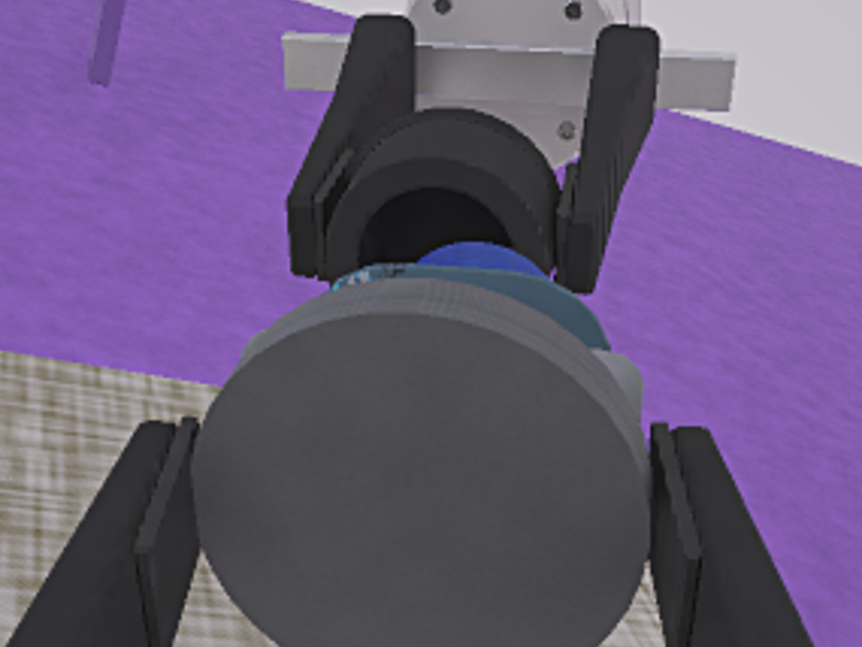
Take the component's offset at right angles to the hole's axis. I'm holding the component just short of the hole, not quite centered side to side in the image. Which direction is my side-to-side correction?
Leftward.
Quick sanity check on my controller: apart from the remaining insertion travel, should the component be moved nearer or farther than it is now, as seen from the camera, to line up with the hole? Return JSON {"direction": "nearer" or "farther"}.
{"direction": "farther"}
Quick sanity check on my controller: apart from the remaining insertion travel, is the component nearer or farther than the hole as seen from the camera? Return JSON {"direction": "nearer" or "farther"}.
{"direction": "nearer"}
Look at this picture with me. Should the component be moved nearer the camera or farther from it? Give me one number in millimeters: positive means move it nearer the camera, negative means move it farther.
-5.5 mm
